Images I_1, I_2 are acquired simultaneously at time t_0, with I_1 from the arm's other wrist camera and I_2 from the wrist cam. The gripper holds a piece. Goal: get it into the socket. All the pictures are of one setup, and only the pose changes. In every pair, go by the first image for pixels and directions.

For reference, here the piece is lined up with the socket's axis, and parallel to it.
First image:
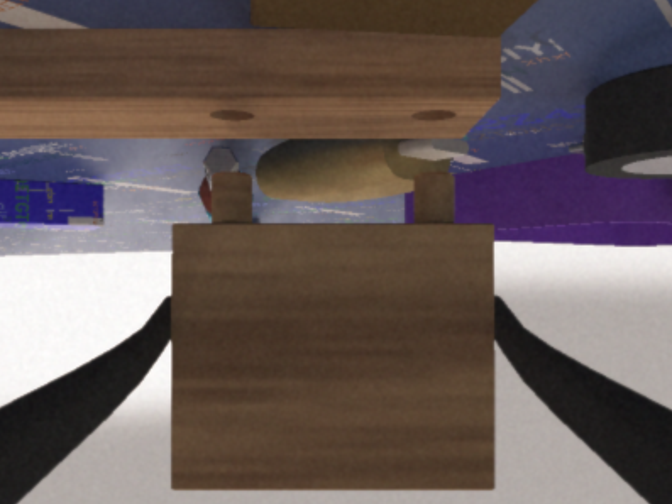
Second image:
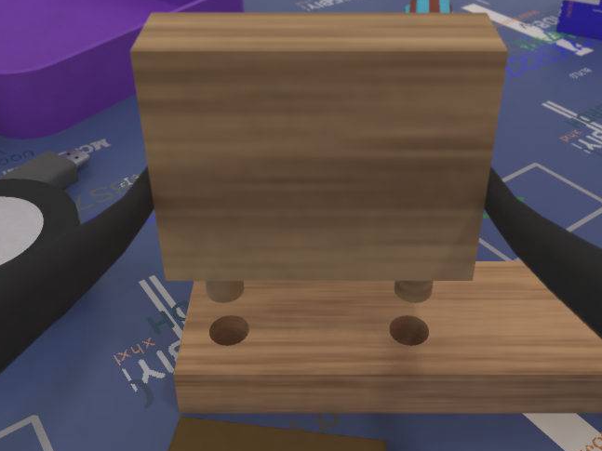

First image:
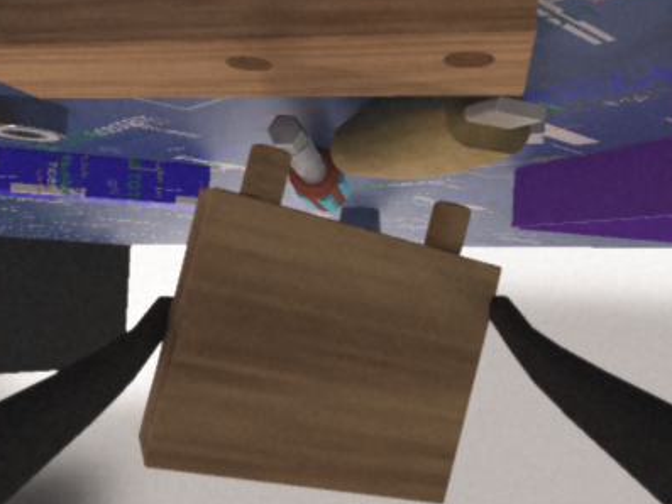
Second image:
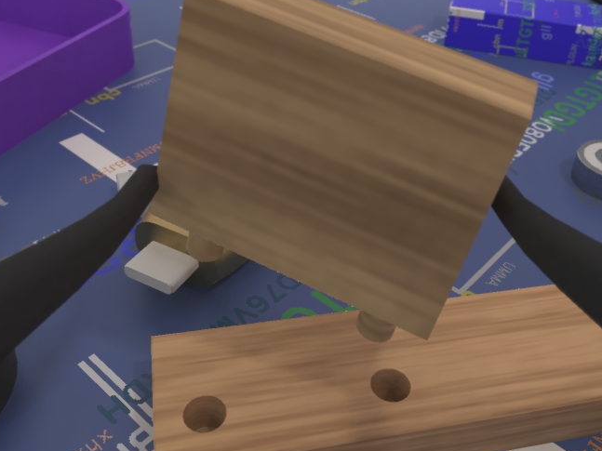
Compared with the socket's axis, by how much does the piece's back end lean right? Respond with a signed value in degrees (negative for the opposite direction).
-11
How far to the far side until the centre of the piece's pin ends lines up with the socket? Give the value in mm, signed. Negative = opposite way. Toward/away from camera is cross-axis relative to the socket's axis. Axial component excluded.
-12
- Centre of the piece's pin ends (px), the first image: (367, 178)
